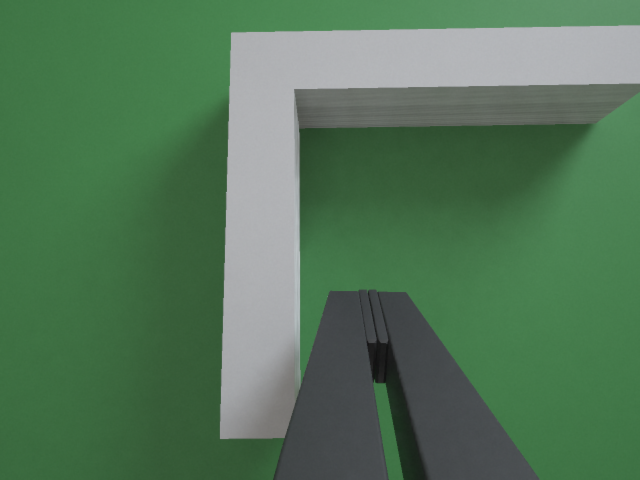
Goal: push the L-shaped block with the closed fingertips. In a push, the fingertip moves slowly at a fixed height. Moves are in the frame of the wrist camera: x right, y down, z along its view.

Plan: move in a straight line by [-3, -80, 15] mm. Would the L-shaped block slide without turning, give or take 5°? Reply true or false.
true

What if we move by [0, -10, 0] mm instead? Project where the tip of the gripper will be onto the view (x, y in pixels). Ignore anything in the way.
[366, 265]
